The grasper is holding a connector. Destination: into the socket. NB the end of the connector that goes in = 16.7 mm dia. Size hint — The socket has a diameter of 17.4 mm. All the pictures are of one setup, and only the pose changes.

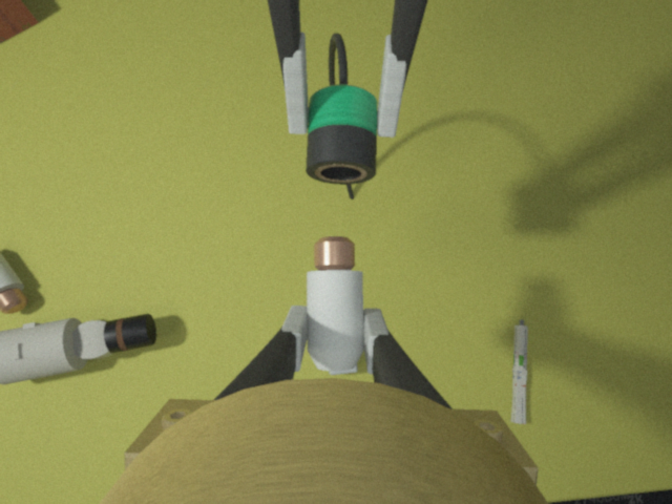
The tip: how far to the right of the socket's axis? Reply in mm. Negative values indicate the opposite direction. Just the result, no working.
-2

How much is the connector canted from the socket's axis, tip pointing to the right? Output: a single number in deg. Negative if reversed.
-2.6

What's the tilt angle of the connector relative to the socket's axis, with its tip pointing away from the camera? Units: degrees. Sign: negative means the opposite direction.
-2.6

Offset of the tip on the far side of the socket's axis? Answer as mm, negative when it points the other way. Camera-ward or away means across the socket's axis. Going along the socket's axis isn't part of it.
0
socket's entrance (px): (340, 173)
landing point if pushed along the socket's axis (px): (336, 173)
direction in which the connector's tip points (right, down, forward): [-0.01, -0.99, 0.11]

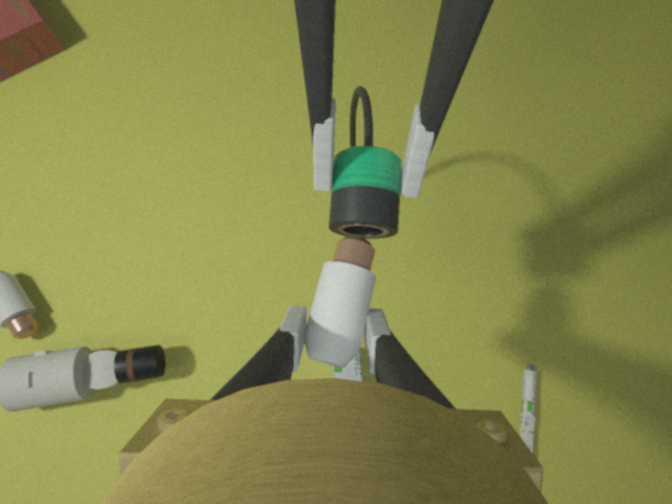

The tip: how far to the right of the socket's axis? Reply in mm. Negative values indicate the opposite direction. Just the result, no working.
-2

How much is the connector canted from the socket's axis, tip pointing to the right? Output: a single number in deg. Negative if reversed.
9.9

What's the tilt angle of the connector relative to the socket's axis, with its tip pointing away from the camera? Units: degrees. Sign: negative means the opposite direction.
7.9

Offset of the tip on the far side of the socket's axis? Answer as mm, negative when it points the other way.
1
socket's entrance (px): (363, 231)
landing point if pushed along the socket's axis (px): (358, 231)
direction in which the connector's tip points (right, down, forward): [0.25, -0.92, 0.31]
